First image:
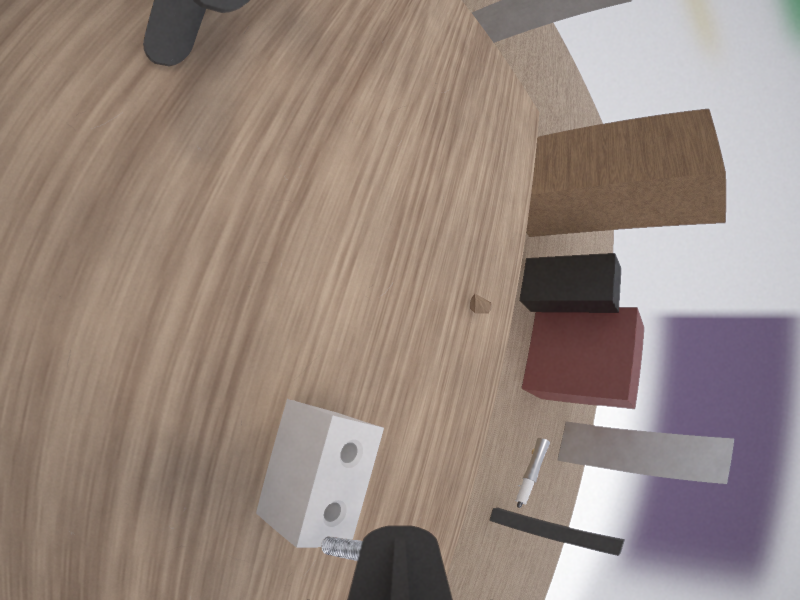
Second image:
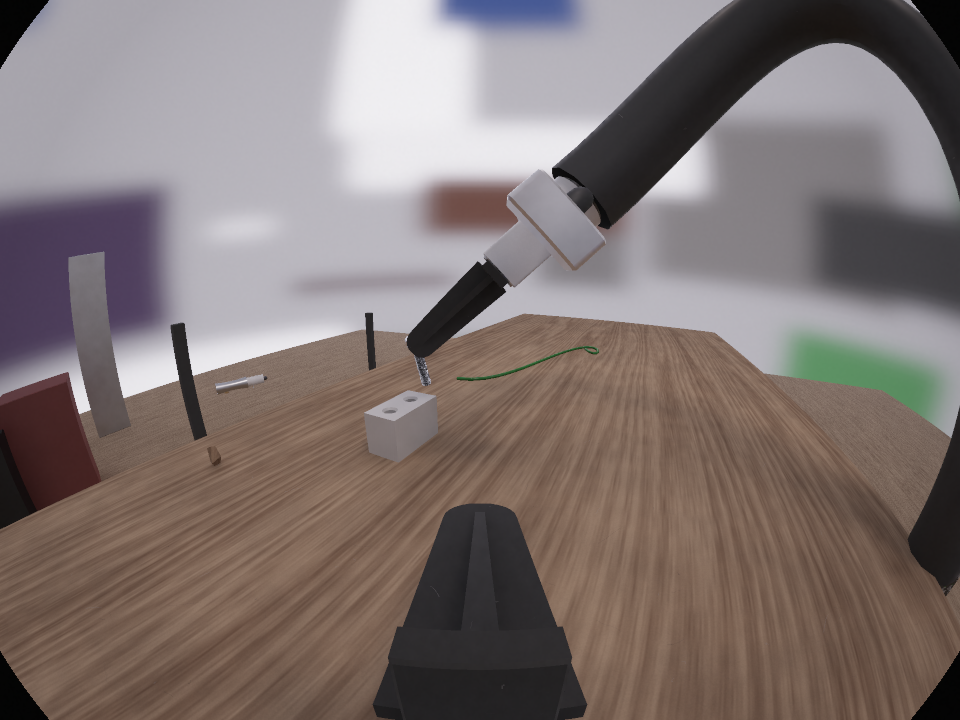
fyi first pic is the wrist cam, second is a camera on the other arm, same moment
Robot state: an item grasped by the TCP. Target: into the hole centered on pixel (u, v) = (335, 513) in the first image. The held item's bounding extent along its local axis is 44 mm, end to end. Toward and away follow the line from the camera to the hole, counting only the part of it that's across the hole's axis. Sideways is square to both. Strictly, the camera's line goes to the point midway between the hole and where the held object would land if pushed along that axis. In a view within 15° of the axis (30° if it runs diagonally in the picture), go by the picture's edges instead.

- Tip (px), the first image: (328, 545)
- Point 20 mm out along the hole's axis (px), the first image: (366, 532)
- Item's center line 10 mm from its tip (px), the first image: (346, 548)
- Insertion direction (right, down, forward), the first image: [-0.73, 0.00, 0.68]
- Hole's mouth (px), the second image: (410, 399)
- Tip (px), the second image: (426, 383)
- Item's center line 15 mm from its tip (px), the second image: (422, 368)
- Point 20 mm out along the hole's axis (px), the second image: (409, 376)
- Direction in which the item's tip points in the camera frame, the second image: [0.15, 0.84, 0.51]
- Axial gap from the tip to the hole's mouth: 13 mm
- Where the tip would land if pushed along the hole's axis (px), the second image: (427, 397)
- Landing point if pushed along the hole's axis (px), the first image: (309, 532)

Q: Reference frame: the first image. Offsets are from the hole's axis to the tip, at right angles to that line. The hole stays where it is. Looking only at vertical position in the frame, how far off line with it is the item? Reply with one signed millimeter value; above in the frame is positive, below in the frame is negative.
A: -13 mm

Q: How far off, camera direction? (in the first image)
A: 6 mm too close to the camera.

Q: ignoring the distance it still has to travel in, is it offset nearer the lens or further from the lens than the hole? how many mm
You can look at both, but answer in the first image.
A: nearer the lens, 6 mm

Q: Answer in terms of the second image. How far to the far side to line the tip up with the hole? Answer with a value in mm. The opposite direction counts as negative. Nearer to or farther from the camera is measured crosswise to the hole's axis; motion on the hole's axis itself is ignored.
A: -1

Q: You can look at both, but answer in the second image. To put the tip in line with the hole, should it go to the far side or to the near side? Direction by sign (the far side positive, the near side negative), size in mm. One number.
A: -1
